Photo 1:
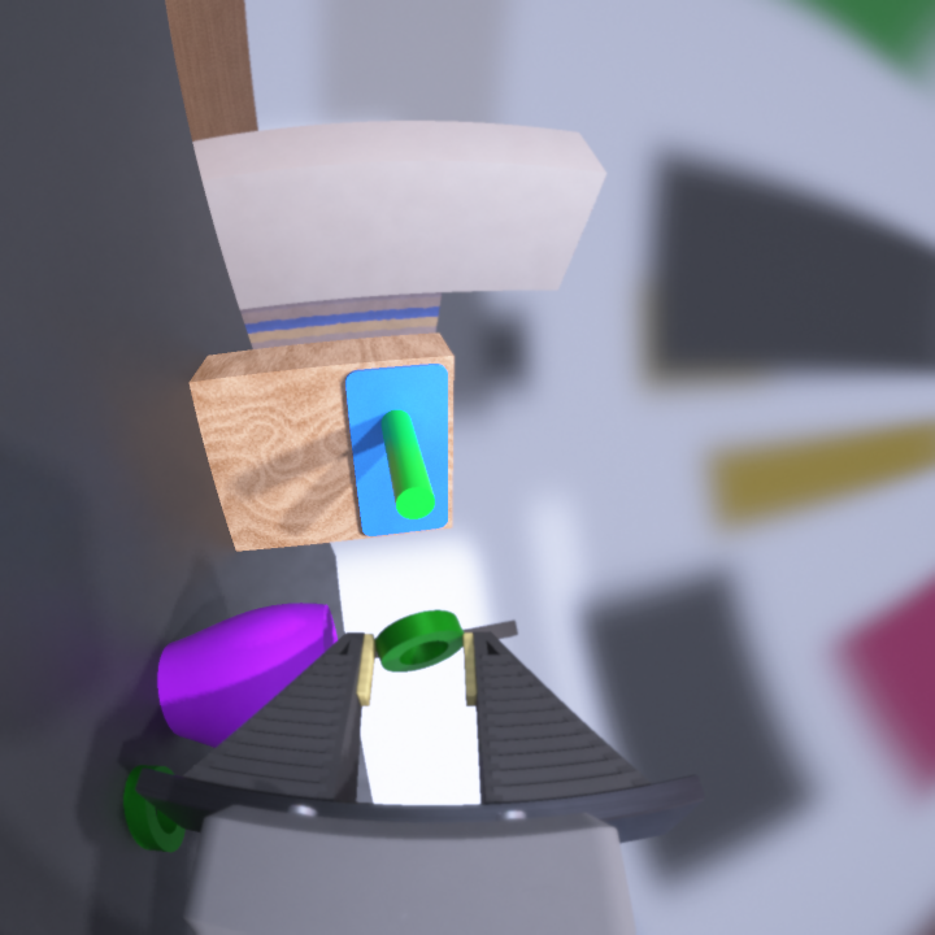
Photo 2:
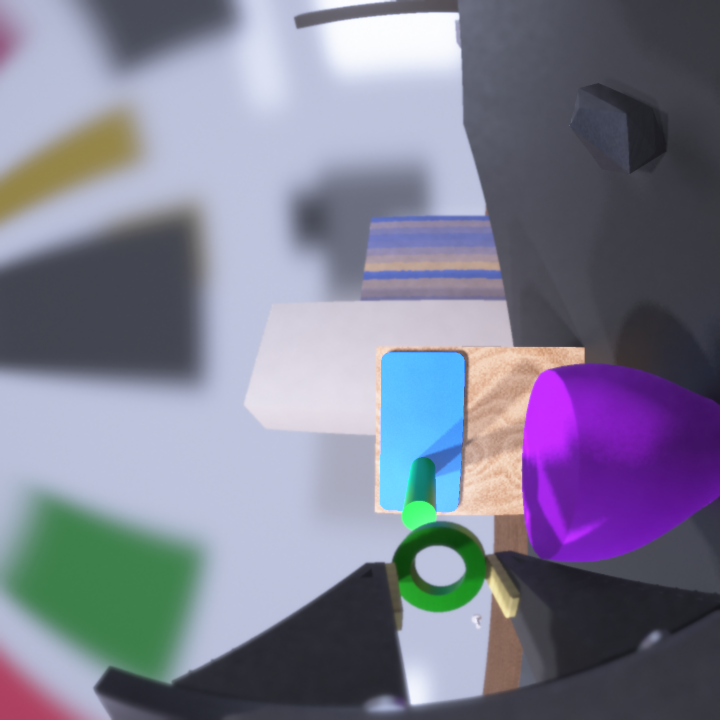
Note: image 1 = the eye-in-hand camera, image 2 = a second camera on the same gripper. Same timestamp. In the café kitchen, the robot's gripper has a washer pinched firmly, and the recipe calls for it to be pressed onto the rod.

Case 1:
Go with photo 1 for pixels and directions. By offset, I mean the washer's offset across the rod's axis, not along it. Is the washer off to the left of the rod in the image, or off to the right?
It's off to the left.

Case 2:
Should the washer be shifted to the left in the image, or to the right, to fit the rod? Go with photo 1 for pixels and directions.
It should be shifted to the right.

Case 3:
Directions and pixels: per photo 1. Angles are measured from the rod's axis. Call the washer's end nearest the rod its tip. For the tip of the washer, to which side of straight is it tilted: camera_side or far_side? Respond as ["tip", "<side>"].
["tip", "camera_side"]

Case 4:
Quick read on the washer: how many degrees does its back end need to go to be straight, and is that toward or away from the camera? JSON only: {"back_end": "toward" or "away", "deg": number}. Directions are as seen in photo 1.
{"back_end": "toward", "deg": 14}

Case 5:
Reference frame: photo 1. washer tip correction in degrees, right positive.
7

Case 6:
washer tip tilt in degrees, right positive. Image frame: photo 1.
-7

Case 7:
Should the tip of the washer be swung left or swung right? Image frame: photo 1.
It should be swung right.

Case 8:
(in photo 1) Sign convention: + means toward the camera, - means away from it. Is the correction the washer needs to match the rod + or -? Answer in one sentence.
The correction is +.

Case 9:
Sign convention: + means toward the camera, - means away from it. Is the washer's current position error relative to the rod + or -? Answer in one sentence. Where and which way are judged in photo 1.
The error is -.

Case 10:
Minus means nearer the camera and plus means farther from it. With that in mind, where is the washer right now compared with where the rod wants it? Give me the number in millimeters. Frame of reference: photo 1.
+7.1 mm
